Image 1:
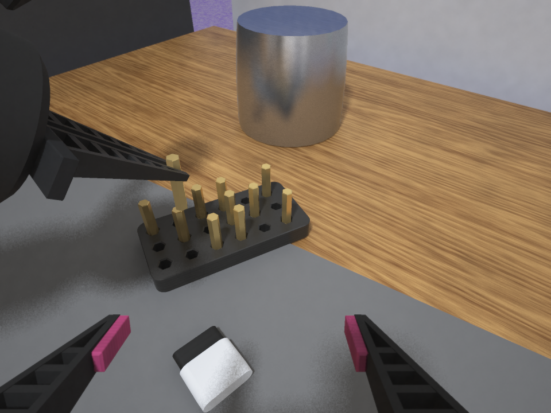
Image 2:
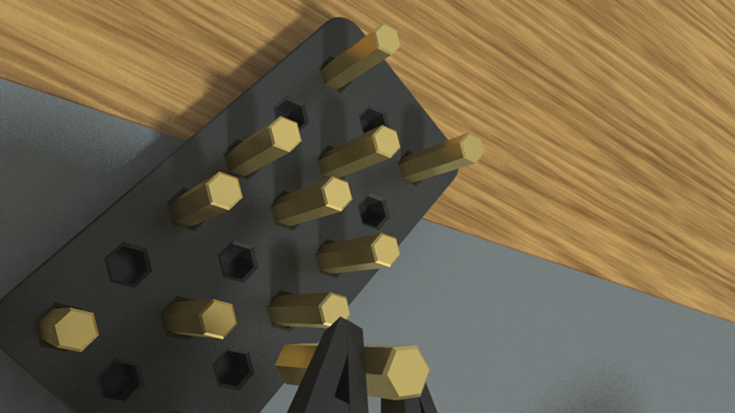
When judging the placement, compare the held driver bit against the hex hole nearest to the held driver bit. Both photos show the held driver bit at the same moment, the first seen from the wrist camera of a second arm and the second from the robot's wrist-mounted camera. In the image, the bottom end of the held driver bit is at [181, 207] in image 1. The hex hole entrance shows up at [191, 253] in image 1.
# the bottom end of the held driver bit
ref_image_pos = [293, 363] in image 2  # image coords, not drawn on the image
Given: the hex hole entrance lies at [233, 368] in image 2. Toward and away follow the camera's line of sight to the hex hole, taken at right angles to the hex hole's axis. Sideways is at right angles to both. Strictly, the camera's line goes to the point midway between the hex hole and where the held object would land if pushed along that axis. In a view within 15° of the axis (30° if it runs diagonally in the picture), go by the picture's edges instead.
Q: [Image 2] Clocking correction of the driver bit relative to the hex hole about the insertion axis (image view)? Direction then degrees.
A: CW 16 deg

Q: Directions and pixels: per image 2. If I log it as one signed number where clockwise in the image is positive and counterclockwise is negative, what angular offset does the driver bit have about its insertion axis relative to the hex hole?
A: -16°

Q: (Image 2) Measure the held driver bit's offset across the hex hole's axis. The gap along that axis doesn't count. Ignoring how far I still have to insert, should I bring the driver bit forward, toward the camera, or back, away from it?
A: I should bring it back.

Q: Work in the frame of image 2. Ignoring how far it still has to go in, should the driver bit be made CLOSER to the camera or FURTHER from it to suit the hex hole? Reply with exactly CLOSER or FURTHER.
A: FURTHER

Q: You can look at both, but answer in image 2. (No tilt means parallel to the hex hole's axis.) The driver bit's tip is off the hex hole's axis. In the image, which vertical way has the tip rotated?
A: Down

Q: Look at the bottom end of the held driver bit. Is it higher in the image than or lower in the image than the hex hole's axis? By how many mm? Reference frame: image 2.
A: Higher, 3.5 mm

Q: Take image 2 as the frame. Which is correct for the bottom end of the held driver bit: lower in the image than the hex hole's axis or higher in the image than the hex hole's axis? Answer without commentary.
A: Higher

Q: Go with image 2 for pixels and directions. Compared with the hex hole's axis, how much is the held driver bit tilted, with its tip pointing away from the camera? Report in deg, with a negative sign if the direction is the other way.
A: -1

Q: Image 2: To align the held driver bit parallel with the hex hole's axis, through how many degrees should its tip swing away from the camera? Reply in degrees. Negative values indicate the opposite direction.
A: +1
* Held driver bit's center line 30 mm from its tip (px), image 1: [174, 168]
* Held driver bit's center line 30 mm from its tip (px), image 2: [378, 369]
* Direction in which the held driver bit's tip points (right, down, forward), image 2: [-0.51, 0.17, 0.84]
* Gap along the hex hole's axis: 40.4 mm
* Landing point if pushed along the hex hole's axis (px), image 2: [226, 352]
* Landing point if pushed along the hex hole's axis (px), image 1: [192, 249]
